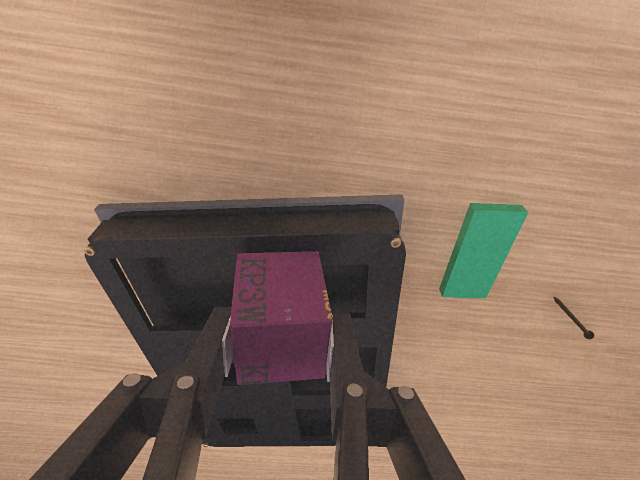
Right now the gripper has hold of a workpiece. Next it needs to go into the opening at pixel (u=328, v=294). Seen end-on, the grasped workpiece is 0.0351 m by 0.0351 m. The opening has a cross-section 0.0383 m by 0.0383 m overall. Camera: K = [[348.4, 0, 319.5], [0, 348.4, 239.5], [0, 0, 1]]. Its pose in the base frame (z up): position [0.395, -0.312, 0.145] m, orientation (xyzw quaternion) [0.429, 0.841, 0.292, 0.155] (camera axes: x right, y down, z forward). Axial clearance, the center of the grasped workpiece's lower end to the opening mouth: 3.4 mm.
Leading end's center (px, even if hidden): [278, 281]
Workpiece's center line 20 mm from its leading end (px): [280, 313]
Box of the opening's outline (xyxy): [285, 264, 368, 319]
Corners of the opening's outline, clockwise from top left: [285, 266], [368, 264], [365, 318], [293, 319]
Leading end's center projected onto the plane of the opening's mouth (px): [279, 276]
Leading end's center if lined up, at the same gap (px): [328, 299]
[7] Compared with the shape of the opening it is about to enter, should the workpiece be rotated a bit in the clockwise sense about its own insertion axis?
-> No
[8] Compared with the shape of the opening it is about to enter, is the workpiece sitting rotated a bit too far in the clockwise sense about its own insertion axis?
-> Yes
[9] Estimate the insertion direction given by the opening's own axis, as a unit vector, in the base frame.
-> [0.00, 0.00, -1.00]
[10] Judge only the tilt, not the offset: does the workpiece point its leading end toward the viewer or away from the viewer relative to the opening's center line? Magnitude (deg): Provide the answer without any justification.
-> Away, 3.7°
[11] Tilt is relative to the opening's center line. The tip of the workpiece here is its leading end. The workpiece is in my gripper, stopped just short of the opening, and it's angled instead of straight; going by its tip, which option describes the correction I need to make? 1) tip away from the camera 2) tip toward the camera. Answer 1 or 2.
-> 2
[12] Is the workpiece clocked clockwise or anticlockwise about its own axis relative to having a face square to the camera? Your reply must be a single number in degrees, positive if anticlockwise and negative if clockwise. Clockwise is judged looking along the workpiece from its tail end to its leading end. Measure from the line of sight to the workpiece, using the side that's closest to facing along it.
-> -1.9
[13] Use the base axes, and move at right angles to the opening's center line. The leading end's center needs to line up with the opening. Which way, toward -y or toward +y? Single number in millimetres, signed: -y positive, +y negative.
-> -26.0
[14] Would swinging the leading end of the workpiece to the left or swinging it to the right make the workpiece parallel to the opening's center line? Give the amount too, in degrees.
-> Right, 7.7°
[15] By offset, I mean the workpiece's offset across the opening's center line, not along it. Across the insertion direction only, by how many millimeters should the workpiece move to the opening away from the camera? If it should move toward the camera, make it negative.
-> +10.5 mm
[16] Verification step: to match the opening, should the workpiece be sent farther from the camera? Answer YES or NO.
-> YES
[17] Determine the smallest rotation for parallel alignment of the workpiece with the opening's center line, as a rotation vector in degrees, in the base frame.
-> [5, 7, 0]
